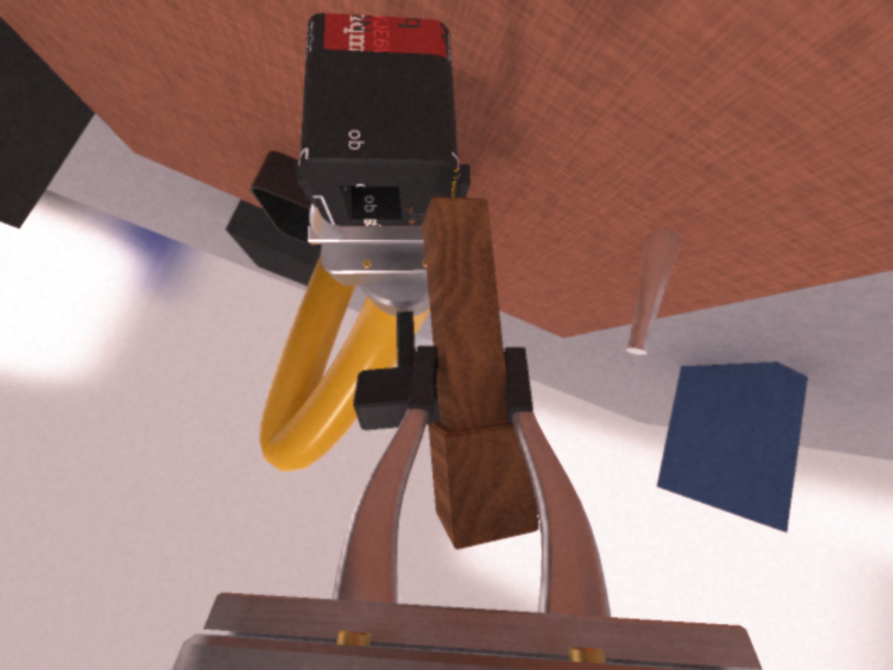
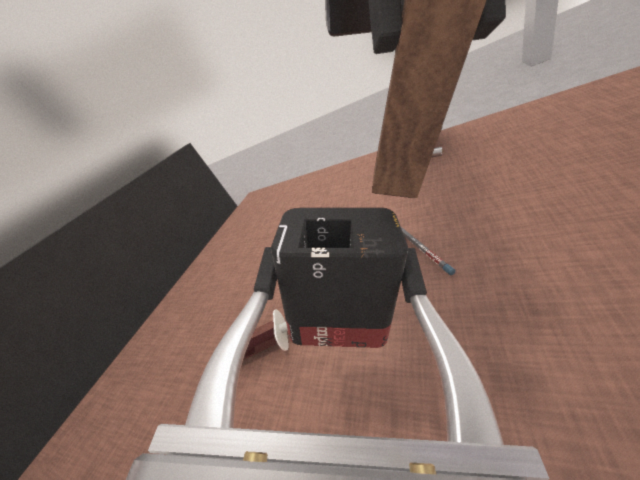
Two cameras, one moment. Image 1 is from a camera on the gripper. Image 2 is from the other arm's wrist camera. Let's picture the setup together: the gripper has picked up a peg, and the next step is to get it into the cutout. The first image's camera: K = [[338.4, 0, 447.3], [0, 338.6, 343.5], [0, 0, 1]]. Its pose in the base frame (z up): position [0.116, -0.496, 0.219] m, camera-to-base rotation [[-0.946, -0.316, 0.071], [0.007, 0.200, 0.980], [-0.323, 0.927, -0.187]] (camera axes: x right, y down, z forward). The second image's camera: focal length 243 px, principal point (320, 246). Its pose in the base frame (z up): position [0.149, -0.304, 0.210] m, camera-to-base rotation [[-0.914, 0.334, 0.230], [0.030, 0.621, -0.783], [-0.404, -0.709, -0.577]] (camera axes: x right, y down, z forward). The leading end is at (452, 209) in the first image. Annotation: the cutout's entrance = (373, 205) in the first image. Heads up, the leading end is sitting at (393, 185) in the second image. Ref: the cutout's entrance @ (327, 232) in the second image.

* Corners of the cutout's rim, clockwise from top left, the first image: (340, 186), (399, 187), (401, 220), (351, 220)
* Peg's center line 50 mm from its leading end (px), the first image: (467, 363)
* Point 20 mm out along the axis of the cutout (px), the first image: (373, 254)
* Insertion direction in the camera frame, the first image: [-0.05, -0.97, 0.22]
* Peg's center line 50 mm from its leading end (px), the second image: (435, 22)
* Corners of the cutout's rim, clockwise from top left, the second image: (305, 219), (350, 219), (352, 247), (299, 247)
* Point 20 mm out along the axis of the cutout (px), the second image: (325, 185)
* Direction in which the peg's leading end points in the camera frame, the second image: [-0.01, 0.70, 0.72]
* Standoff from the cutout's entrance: 13 mm
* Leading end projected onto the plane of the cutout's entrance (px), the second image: (389, 212)
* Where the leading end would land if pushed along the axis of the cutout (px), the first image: (450, 175)

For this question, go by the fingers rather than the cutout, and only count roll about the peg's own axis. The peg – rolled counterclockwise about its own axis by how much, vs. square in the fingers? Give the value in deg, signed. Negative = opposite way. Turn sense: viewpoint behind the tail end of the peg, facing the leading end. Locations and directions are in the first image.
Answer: -17

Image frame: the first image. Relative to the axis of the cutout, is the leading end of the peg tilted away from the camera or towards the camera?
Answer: Towards

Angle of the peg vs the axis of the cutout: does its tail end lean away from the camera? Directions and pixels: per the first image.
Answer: Yes

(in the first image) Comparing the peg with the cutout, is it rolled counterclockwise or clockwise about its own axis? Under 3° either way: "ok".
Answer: Clockwise

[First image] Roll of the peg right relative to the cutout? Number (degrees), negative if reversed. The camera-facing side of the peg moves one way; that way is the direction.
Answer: 8

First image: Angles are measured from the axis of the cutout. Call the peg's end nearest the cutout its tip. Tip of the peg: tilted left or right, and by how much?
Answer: Left by 3°

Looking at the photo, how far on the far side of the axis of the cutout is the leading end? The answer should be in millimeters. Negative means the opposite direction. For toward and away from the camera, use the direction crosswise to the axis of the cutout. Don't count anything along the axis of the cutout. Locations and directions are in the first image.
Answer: -16

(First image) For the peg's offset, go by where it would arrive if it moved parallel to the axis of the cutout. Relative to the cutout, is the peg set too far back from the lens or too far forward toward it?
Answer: Too far forward toward the lens, 16 mm.

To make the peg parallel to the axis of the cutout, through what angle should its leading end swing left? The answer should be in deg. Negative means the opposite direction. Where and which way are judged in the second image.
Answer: -4

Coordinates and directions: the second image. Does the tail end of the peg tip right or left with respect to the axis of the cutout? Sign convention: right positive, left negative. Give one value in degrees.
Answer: 4
